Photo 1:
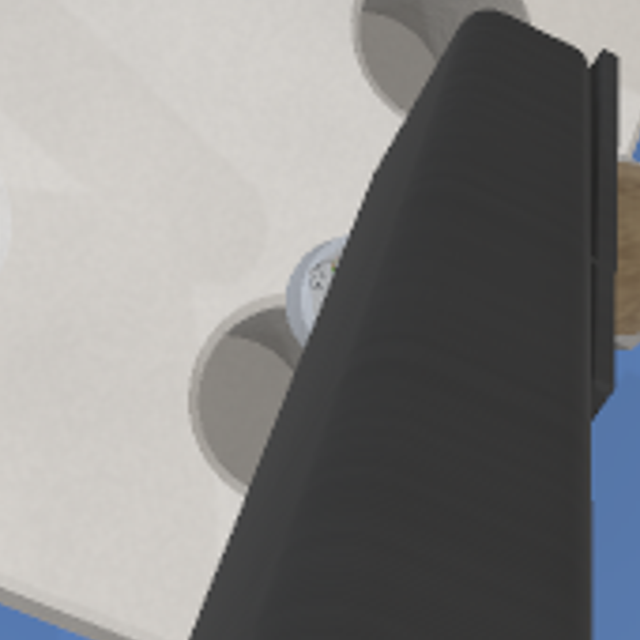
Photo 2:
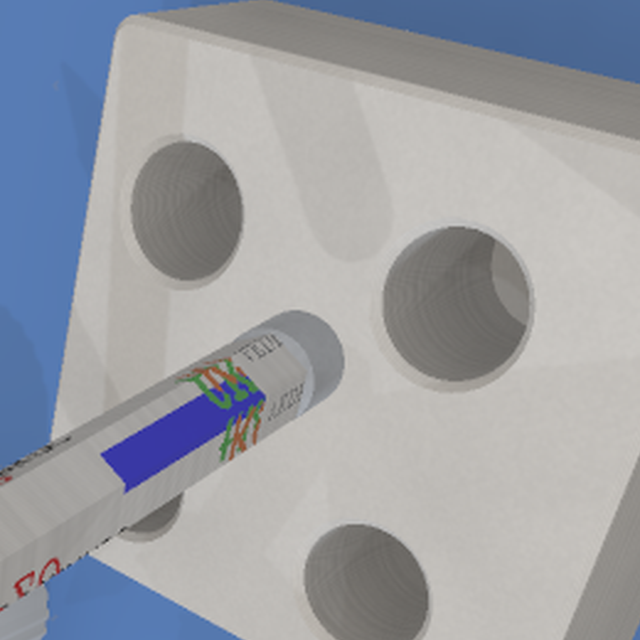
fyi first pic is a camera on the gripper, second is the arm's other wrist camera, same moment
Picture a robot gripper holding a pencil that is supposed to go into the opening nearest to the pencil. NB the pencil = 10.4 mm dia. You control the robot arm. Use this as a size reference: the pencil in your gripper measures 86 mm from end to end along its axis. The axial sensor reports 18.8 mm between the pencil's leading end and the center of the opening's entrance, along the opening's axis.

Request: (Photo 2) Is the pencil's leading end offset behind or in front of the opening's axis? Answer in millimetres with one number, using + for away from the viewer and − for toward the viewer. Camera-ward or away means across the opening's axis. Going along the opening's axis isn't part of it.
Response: 6
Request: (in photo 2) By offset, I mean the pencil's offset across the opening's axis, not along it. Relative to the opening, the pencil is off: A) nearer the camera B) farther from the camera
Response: B
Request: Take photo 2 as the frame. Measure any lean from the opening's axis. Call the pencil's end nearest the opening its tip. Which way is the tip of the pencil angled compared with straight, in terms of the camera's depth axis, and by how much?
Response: Away from the camera, 3°
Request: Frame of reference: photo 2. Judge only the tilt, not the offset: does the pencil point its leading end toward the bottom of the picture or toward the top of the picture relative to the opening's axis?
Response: Up
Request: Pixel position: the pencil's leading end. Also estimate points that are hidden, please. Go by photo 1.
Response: [347, 302]
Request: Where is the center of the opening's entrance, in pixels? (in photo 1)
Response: [297, 400]
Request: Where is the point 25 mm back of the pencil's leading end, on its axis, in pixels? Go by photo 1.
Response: [420, 288]
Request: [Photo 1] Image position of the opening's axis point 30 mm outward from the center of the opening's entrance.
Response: [402, 370]
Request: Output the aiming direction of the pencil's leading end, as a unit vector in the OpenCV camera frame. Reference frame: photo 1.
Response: [-0.33, 0.06, 0.94]
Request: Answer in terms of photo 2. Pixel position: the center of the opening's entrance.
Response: [448, 307]
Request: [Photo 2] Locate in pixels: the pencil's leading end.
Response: [302, 355]
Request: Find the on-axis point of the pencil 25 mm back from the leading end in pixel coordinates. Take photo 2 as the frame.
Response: [177, 431]
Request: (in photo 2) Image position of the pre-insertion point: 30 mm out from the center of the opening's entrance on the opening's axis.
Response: [294, 366]
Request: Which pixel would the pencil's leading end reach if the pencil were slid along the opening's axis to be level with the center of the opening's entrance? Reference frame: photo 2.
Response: [395, 320]
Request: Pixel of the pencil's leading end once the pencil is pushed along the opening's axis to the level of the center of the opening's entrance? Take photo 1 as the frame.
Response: [286, 327]
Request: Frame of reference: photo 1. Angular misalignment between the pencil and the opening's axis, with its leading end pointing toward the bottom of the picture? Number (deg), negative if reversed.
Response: -3
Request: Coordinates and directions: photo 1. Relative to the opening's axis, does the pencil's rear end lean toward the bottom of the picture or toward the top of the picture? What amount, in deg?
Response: 3° down
